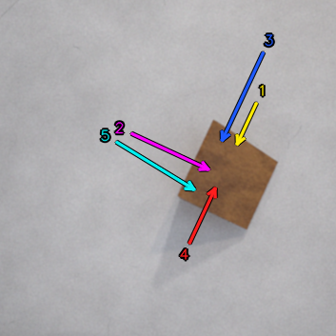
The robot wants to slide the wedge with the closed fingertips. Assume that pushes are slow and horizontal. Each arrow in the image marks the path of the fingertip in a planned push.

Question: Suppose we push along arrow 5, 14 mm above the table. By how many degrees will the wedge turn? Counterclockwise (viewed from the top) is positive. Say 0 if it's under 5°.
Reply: 21

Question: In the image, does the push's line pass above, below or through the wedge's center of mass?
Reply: Below it

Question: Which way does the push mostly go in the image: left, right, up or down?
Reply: right

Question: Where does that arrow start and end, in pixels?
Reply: From (116, 142) to (193, 189)
